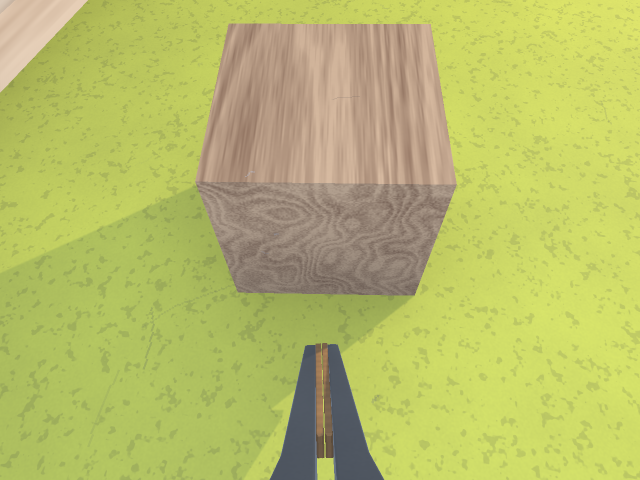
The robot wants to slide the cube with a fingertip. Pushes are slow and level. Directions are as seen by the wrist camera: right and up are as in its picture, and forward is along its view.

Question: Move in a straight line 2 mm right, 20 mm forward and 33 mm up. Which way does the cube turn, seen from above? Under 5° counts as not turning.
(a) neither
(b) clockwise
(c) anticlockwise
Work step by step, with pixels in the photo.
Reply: The push goes from [321, 351] to [326, 227].
In the photo, it goes mostly up.
The center of mass is at [327, 168]. Projected to the push's height, it's at [327, 202].
The push's line passes through the center of mass.
Pushing up, through the center of mass, slides it with almost no turn.
Answer: a
